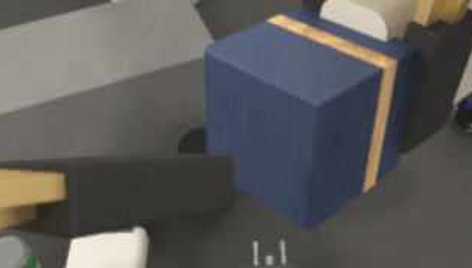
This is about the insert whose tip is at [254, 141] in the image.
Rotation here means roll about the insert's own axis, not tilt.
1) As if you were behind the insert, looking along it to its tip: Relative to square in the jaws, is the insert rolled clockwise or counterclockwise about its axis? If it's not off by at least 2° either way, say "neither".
clockwise
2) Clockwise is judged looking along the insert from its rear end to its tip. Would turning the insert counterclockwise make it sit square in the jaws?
yes
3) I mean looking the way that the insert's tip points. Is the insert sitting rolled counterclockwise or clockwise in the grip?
clockwise
